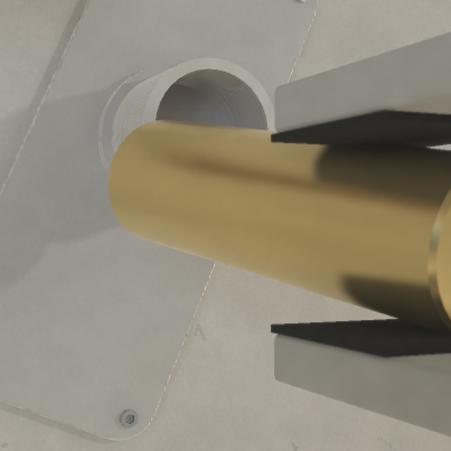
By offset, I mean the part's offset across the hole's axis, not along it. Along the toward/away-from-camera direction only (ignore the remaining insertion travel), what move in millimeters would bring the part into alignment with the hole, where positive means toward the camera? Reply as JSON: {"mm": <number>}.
{"mm": -14}
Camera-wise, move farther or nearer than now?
Farther
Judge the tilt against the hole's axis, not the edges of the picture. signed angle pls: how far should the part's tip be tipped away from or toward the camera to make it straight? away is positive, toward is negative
+10°
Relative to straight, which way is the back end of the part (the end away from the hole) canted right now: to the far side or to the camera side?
Far side
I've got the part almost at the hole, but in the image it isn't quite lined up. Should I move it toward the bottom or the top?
top
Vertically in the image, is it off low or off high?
Low
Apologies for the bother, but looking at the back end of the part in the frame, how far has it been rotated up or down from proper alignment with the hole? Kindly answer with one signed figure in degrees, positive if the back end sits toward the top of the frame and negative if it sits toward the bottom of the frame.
-11°
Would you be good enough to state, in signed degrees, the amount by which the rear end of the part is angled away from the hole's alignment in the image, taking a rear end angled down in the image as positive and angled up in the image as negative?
+11°
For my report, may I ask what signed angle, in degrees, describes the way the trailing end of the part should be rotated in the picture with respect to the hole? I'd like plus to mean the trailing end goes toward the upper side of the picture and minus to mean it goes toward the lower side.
+11°
